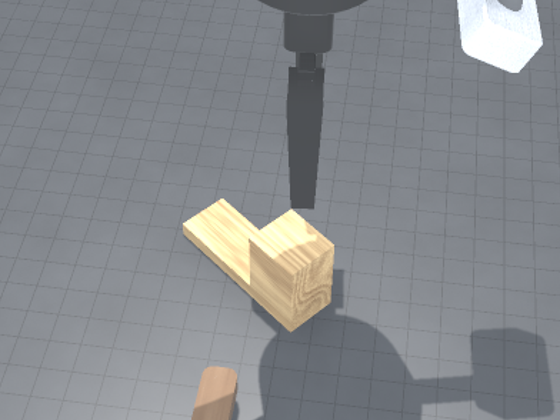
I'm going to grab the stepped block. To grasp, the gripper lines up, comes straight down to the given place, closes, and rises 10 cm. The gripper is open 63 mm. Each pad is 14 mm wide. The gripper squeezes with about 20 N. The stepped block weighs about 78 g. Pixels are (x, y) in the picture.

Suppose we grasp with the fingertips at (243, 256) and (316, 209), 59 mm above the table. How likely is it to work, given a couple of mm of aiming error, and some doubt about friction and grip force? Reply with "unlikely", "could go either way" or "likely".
likely
